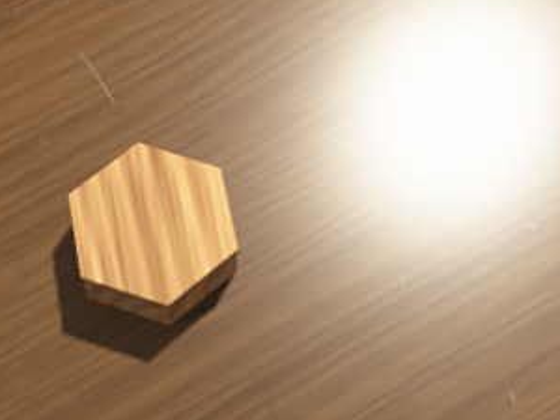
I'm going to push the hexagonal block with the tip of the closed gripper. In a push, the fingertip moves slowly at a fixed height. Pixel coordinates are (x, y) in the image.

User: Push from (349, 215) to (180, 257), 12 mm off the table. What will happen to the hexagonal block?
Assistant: It slides, and turns clockwise by about 35° (seen from above).
